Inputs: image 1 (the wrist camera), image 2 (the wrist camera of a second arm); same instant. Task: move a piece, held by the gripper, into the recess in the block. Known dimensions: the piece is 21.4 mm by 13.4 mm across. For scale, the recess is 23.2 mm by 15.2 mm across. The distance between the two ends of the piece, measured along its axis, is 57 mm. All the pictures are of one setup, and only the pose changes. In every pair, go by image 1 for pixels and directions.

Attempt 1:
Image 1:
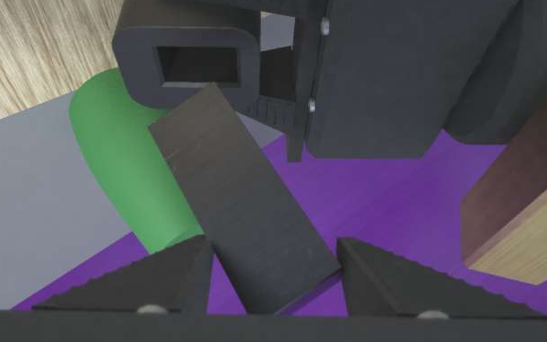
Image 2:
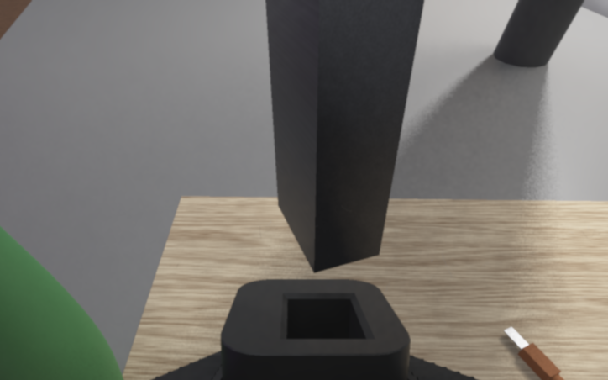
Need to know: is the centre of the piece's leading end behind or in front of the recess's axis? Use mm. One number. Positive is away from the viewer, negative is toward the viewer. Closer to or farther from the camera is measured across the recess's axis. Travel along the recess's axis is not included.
-0.1

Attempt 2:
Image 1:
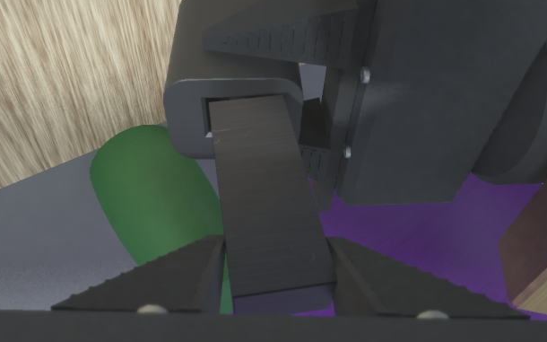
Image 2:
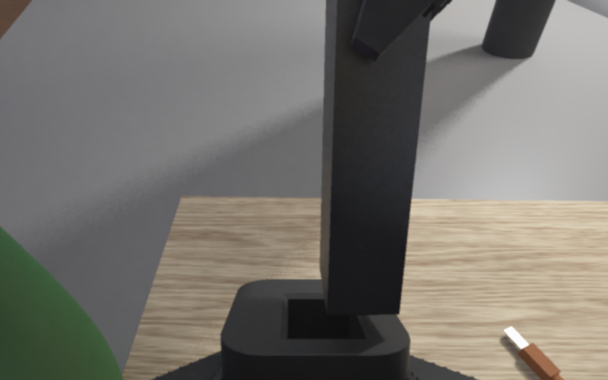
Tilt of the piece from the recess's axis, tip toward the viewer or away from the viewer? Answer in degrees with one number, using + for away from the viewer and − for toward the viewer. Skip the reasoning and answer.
0
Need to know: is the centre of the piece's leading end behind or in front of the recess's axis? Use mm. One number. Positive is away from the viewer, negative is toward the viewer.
-6.6
